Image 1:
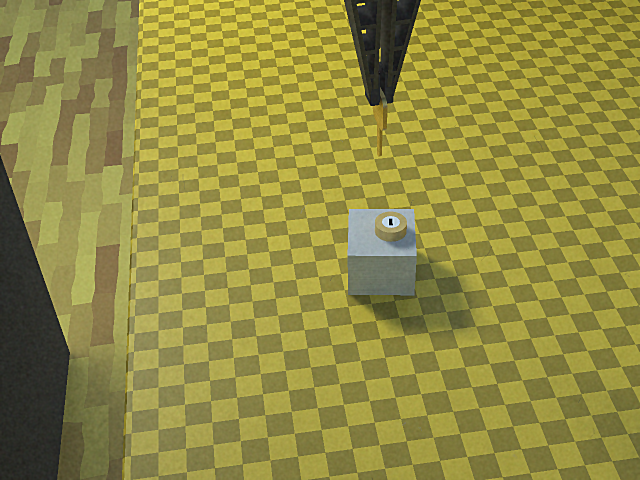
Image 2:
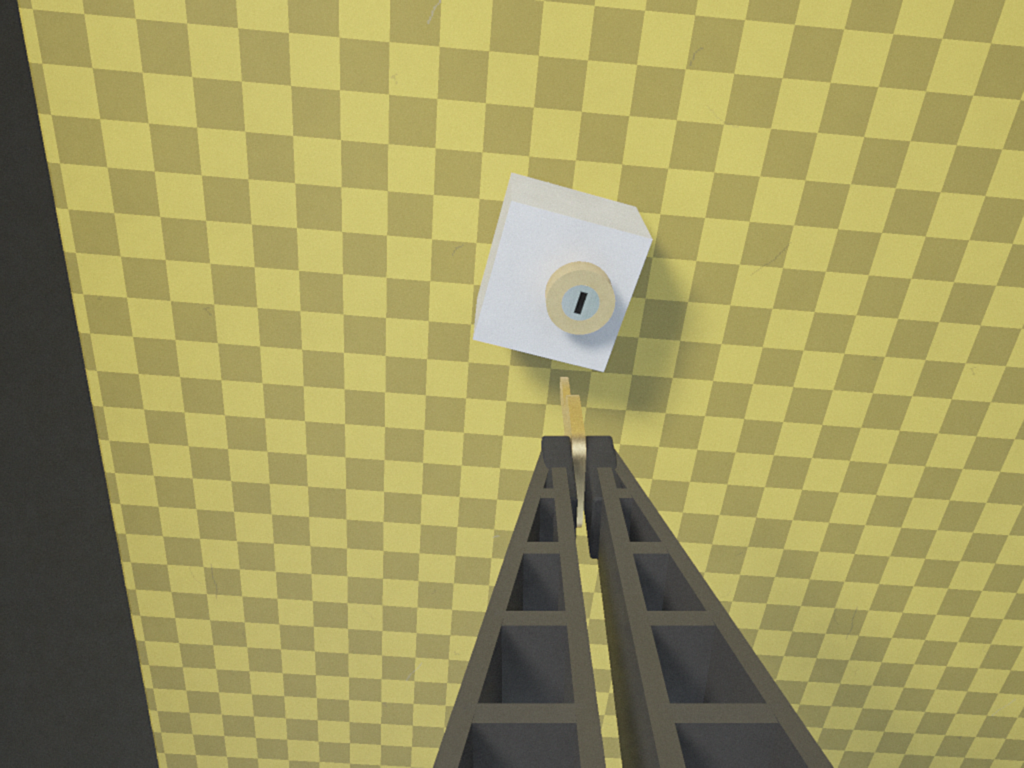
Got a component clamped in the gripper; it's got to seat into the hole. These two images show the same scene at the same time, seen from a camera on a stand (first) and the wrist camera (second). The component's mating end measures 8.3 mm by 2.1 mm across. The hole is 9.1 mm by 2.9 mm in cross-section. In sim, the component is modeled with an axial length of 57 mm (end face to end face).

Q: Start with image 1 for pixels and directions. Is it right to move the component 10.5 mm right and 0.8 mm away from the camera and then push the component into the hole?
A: No. Twist the component 15.4° clockwise, as seen from its back end. Then make that move, and push it straight in.

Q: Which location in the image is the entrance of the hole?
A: (390, 221)

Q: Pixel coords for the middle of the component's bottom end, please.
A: (379, 155)

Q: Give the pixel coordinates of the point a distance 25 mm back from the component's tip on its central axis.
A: (379, 128)

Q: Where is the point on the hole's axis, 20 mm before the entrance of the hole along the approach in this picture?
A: (391, 203)

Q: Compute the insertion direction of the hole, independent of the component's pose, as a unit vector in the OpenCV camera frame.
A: [0.03, 0.74, 0.67]

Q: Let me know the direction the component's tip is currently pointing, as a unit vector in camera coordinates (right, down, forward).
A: [0.03, 0.74, 0.67]

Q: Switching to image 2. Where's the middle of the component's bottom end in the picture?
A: (563, 380)

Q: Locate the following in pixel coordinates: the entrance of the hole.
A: (580, 303)

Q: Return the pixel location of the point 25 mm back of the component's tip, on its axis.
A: (569, 423)

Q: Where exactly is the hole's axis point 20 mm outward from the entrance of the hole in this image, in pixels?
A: (584, 324)

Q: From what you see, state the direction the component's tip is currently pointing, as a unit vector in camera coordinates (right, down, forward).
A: [0.00, -0.47, 0.88]

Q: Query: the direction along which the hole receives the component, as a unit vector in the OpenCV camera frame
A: [0.00, -0.47, 0.88]

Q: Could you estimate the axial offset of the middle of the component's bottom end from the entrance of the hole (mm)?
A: 67.5

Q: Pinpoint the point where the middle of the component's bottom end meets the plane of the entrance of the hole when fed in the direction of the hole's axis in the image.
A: (553, 297)

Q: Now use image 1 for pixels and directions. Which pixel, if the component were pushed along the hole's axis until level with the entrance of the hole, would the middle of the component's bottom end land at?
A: (377, 222)

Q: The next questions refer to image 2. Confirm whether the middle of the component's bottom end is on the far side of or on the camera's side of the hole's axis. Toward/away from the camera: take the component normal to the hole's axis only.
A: camera's side

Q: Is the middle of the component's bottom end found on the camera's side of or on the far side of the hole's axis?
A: camera's side

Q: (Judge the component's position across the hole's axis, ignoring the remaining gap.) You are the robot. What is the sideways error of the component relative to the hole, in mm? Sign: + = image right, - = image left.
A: -9.7 mm
